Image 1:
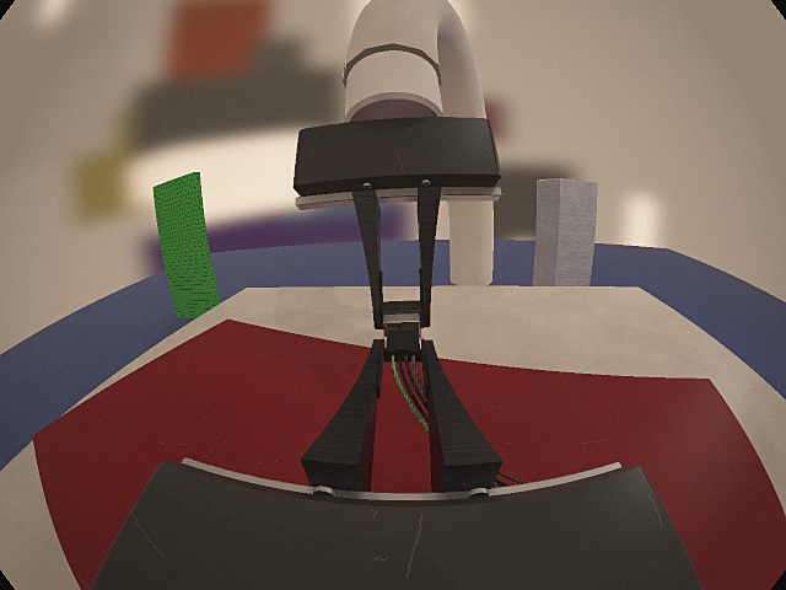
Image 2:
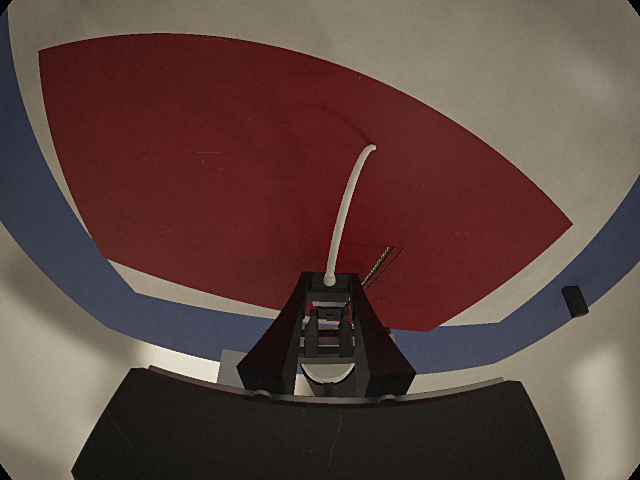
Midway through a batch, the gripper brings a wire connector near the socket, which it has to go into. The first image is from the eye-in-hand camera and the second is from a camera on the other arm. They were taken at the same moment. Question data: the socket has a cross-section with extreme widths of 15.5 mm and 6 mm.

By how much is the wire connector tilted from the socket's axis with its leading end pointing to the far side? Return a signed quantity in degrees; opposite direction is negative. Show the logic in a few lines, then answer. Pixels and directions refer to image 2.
Leading end at (330, 305)
10 mm back along its center line: (329, 311)
If it were straight, that would be at (329, 311)
The difference has a component of 0.0 px to the far side
At about 1.41 px/mm, that's 0.0 / 1.41 = 0.0 mm
Its back end leans asin(0.0 / 10) = 0° that way
Answer: 0

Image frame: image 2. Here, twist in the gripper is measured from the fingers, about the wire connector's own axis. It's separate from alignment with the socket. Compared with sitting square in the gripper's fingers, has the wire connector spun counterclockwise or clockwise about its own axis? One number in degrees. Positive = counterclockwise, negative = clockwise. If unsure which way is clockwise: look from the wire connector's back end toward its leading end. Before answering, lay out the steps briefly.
Across its leading end, its midline runs from (317, 305) to (342, 304)
Square in the fingers, that would run from (317, 305) to (342, 304)
So it's rolled about 0°
Answer: 0

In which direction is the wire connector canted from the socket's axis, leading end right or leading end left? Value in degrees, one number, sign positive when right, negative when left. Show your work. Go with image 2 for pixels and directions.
Leading end at (330, 305)
10 mm back along its center line: (329, 311)
If it were straight, that would be at (329, 311)
The difference has a component of 0.0 px right
At about 1.53 px/mm, that's 0.0 / 1.53 = 0.0 mm
Its back end leans asin(0.0 / 10) = 0° that way
Answer: 0
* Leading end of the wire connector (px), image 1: (403, 334)
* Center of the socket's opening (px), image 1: (401, 329)
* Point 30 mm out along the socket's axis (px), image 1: (400, 364)
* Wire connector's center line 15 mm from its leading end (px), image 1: (402, 352)
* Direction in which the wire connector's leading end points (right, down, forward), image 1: [0.03, -0.39, 0.92]
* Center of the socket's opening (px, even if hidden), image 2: (328, 299)
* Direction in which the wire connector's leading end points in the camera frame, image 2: [-0.02, -0.62, -0.79]
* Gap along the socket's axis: 6.6 mm
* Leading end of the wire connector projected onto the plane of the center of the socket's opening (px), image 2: (330, 300)
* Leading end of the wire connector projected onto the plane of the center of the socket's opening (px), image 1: (403, 328)
